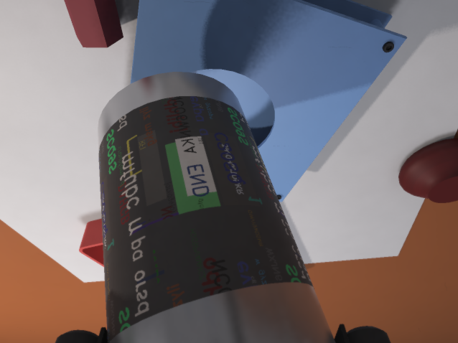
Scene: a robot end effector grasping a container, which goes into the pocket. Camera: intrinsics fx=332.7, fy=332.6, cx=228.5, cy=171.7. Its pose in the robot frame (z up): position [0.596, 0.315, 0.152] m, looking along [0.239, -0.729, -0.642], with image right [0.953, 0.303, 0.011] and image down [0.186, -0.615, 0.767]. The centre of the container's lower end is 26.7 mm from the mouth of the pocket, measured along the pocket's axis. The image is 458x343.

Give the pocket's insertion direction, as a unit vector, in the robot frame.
[0.00, 0.00, -1.00]
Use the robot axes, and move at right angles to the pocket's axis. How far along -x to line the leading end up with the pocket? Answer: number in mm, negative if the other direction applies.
-21.7
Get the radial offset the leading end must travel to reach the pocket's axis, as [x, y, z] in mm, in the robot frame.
[21.7, -14.6, 0.0]
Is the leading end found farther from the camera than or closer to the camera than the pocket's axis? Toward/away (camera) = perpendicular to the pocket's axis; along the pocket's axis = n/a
Closer
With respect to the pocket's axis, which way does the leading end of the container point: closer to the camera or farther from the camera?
Closer
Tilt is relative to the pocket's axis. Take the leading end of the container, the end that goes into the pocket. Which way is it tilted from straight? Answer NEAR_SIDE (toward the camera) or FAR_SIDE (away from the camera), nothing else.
NEAR_SIDE
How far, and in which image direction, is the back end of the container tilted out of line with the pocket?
14.6° to the right
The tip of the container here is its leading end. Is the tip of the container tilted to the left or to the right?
The tip is tilted to the left.
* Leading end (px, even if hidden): [173, 127]
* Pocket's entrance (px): [214, 121]
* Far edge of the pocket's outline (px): [209, 161]
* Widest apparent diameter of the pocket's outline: 121 px
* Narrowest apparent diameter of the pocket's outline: 92 px
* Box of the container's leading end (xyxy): [103, 73, 236, 168]
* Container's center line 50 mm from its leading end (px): [197, 234]
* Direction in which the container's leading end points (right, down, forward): [-0.25, -0.79, 0.55]
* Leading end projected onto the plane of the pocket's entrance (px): [178, 89]
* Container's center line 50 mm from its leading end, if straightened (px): [158, 233]
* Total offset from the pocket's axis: 26.2 mm
